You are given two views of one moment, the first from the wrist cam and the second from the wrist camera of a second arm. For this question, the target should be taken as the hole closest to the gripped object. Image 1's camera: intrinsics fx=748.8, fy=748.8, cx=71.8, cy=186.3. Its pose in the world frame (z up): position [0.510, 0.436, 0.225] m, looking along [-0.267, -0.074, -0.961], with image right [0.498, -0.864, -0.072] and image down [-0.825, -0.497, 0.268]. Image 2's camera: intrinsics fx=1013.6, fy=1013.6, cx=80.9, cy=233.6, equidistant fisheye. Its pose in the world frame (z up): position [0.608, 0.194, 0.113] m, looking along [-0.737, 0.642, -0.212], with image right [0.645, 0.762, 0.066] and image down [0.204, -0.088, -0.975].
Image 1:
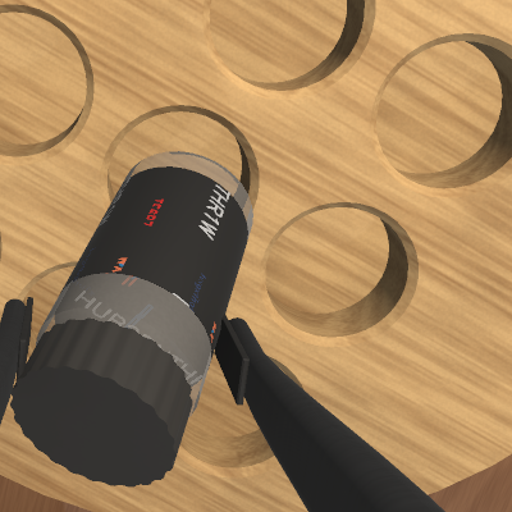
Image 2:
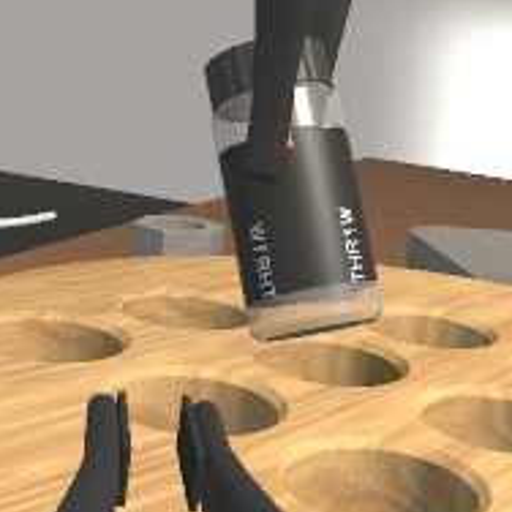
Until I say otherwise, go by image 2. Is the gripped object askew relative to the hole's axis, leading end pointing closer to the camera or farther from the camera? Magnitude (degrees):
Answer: 20 degrees closer
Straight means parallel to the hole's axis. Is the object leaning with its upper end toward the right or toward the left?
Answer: Its upper end is leaning toward the left.
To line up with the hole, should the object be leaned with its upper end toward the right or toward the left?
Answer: Its upper end should be leaned toward the right.
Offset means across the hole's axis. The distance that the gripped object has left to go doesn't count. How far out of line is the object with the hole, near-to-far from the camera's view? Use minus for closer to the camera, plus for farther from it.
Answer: -1.6 mm
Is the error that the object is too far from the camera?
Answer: No
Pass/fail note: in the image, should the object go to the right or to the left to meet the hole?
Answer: To the right
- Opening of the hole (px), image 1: (178, 183)
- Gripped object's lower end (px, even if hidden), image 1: (187, 204)
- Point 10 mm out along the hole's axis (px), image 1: (181, 194)
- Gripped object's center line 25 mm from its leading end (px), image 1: (160, 266)
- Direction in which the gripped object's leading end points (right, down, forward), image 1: [0.36, -0.55, 0.75]
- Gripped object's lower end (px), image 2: (318, 330)
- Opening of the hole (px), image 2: (328, 357)
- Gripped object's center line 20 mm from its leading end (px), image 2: (303, 252)
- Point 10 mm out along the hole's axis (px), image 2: (334, 319)
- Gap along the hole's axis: 7.0 mm
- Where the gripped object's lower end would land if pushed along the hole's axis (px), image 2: (314, 357)
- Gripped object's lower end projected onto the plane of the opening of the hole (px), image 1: (185, 196)
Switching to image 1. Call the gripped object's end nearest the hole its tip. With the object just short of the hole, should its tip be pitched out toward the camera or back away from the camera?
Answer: Back away from the camera
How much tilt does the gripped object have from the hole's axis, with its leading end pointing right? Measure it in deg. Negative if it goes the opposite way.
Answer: 22
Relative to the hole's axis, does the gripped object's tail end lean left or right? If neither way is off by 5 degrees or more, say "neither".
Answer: Left
